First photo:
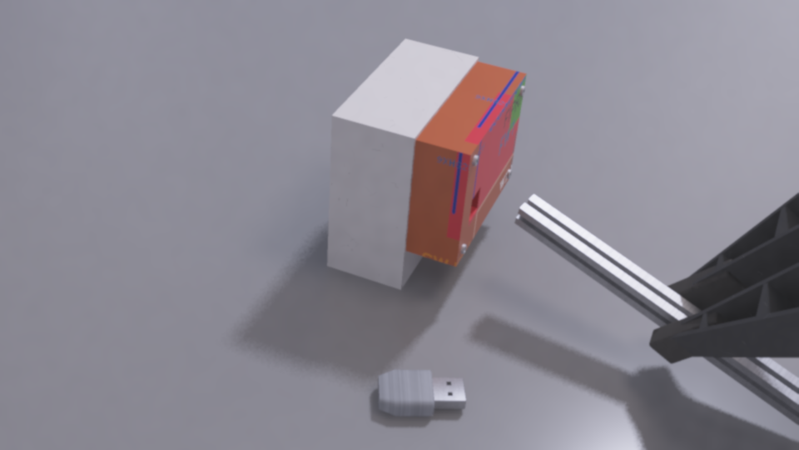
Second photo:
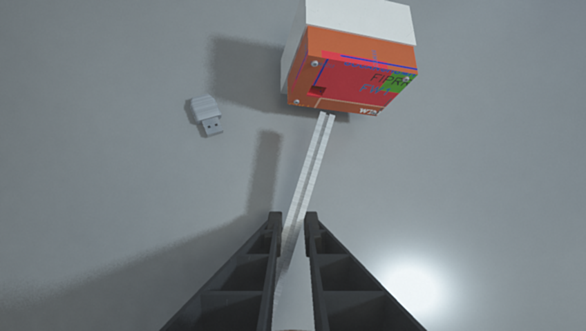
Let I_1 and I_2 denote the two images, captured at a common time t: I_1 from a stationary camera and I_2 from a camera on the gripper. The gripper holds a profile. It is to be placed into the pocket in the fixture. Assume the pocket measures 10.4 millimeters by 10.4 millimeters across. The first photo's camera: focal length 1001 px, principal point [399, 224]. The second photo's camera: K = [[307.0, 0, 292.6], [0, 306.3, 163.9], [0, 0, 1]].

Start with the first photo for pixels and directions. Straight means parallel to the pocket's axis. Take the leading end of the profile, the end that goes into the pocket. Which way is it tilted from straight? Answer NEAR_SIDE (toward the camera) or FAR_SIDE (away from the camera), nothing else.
FAR_SIDE
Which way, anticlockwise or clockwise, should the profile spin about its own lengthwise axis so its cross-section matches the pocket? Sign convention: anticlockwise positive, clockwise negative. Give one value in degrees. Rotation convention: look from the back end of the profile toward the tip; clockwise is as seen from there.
-12
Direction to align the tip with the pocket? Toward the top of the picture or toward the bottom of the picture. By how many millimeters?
down, 3.9 mm
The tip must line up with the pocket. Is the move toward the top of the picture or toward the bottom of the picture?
down
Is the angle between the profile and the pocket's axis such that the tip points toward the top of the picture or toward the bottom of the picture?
up
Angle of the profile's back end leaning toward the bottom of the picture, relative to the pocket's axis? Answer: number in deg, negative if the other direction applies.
+18
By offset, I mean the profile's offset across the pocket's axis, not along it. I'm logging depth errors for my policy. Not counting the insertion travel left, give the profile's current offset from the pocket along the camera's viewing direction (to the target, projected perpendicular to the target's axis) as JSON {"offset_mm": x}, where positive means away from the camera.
{"offset_mm": 5.4}
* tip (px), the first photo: [524, 208]
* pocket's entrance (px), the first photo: [474, 204]
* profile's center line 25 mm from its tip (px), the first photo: [574, 244]
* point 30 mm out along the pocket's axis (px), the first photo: [546, 225]
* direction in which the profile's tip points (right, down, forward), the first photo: [-0.76, -0.57, 0.33]
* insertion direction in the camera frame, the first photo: [-0.92, -0.28, 0.27]
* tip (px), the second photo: [326, 116]
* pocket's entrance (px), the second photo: [316, 91]
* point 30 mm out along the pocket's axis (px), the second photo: [318, 129]
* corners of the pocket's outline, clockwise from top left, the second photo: [311, 85], [326, 87], [321, 96], [307, 94]
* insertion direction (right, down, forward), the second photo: [0.00, -0.93, 0.36]
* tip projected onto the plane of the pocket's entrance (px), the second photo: [325, 92]
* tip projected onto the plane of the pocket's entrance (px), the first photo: [480, 195]
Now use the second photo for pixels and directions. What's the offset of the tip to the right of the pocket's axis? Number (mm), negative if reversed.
+6.2
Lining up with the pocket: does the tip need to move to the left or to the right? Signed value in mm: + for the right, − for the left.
-6.2
